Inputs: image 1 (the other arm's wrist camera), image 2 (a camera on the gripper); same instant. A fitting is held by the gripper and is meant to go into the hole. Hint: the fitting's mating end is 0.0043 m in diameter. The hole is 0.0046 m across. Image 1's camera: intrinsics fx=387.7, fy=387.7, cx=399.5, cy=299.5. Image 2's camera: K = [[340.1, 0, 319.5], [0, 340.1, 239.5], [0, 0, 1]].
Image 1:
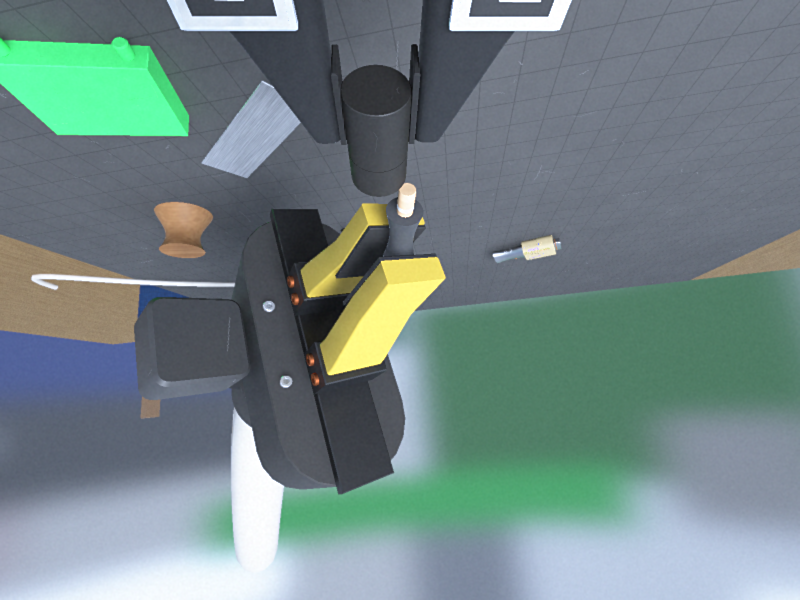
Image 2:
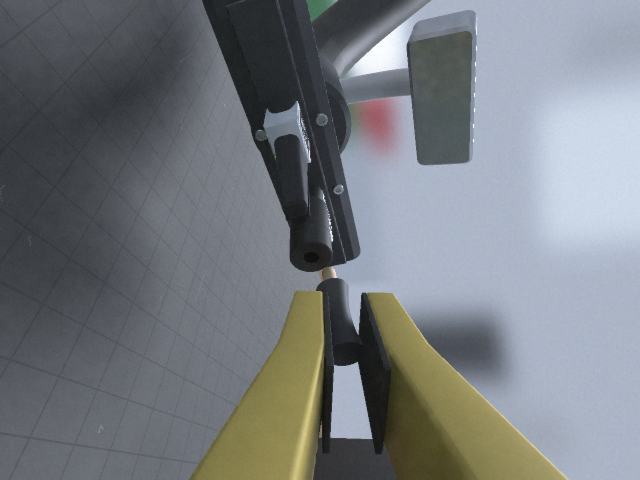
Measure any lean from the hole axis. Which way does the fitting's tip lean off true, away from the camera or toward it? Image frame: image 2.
Away
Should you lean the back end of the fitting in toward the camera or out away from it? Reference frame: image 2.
away
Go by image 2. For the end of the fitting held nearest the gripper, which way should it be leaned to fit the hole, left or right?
left
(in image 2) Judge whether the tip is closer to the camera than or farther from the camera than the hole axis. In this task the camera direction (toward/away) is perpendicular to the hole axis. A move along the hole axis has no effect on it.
Farther
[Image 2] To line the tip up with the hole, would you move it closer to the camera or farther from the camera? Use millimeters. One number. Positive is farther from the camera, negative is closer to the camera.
-6.0
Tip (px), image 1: [407, 189]
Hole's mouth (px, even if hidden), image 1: [378, 175]
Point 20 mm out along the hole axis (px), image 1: [380, 221]
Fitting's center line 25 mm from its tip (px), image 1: [399, 248]
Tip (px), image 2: [328, 271]
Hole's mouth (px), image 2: [311, 257]
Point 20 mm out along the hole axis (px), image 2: [313, 311]
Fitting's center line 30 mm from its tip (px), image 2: [346, 354]
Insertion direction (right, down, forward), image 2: [-0.05, -0.66, 0.75]
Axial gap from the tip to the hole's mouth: 0.7 mm
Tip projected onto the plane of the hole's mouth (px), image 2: [328, 270]
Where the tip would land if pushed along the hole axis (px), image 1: [407, 187]
